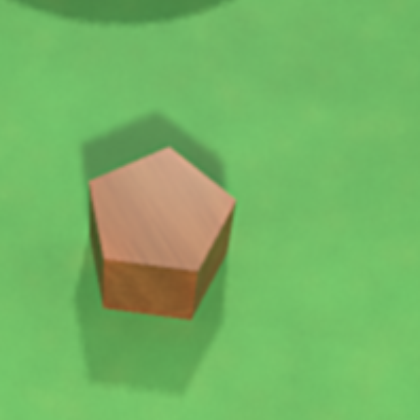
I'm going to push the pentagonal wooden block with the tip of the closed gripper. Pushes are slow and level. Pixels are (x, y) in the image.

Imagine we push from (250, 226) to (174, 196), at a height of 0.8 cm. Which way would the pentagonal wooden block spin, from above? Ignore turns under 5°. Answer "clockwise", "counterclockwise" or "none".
counterclockwise
